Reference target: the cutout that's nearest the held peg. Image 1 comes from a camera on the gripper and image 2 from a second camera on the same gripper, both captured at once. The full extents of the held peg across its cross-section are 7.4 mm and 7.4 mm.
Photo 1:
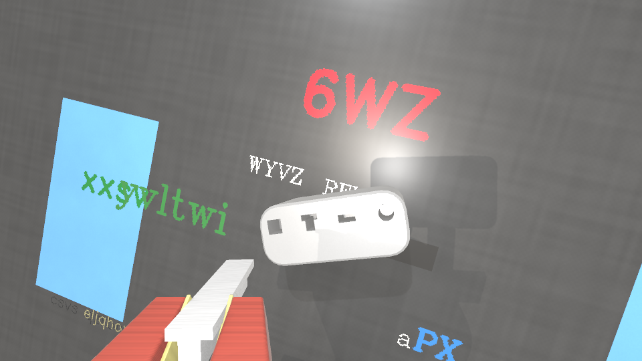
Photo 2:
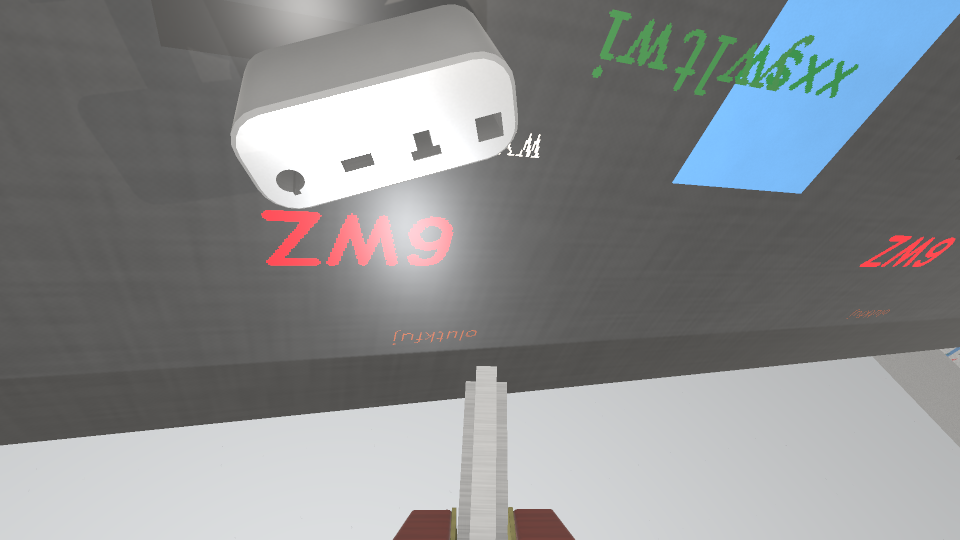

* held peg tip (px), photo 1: [240, 272]
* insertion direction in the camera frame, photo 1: [0.23, -0.05, 0.97]
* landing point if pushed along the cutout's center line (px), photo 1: [312, 222]
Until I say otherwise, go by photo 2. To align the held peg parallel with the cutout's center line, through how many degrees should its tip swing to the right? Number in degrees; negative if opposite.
-16
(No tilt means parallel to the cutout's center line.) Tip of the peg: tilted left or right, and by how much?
Right by 16°
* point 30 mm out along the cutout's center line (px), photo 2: [444, 210]
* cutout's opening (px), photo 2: [424, 144]
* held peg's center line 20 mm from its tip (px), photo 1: [219, 305]
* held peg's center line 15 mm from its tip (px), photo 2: [484, 463]
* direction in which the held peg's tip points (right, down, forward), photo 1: [-0.04, -0.04, 1.00]
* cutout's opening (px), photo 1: [309, 222]
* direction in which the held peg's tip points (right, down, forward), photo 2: [0.03, -0.74, 0.67]
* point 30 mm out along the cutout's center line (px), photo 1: [290, 235]
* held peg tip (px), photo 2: [486, 376]
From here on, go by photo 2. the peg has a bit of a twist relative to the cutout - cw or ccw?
cw
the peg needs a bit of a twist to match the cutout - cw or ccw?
ccw
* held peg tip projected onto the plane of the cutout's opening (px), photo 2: [419, 146]
